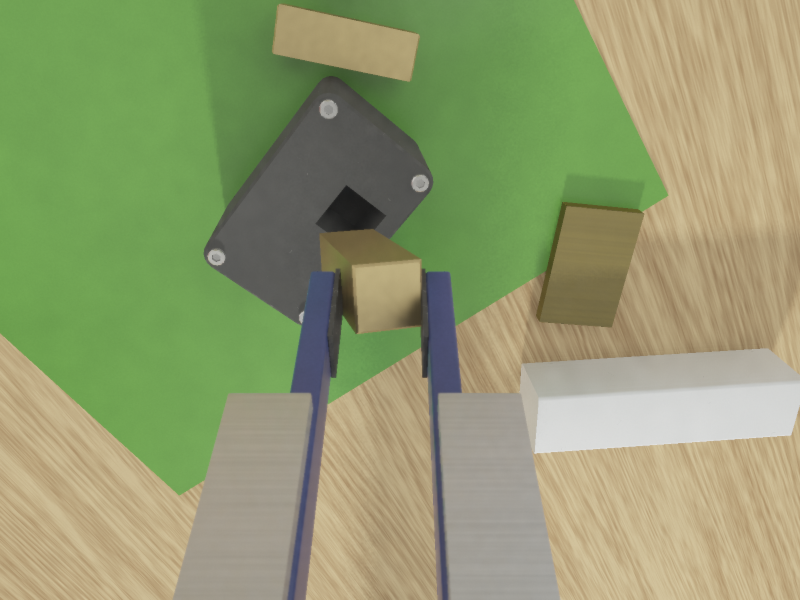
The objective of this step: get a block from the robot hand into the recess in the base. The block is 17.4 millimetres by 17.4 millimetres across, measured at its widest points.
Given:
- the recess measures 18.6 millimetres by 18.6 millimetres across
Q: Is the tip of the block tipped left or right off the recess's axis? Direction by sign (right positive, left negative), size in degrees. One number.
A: -11
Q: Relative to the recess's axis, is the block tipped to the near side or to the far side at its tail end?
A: near side
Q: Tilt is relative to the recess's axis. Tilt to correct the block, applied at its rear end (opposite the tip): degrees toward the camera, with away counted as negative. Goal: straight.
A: -11°
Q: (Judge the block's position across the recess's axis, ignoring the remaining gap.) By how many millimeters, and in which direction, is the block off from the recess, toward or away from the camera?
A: 1.6 mm away from the camera
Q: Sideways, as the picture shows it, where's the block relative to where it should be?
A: Too far left
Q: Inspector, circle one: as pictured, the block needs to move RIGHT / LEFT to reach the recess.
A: Right
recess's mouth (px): (350, 219)
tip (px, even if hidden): (347, 257)
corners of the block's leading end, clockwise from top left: (321, 234), (370, 230), (373, 279), (324, 284)
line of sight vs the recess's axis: 18°
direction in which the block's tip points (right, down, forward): [-0.27, -0.24, 0.93]
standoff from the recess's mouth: 33.7 mm
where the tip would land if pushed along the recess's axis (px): (347, 224)
